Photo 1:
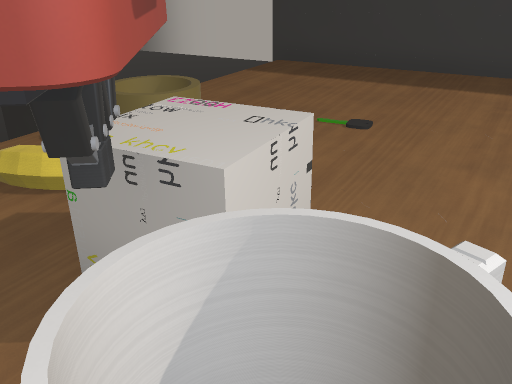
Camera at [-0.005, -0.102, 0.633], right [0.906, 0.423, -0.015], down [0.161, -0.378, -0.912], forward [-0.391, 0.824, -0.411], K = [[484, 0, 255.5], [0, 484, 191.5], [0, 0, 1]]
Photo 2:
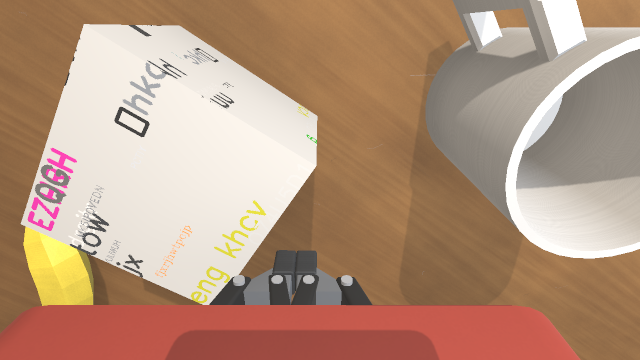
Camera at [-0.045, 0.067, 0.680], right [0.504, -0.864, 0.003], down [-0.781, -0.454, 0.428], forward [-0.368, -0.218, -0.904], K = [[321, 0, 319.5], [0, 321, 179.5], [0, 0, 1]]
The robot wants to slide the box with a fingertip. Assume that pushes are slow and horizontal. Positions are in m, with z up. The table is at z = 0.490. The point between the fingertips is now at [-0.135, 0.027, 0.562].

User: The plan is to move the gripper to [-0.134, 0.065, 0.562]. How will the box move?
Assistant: It slides along with almost no turn.

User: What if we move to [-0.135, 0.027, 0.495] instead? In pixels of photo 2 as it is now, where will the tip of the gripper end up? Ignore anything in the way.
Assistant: [303, 193]

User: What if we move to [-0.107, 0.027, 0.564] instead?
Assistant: [327, 218]

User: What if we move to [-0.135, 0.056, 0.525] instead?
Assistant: [254, 195]

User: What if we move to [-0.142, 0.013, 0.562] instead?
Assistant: [315, 283]
